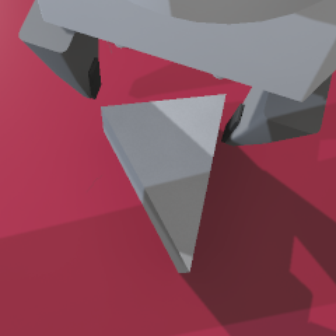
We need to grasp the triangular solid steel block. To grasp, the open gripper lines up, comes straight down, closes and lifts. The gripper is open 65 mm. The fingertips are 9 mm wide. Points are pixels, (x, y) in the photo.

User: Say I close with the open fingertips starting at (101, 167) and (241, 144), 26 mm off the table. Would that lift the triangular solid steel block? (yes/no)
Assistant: yes
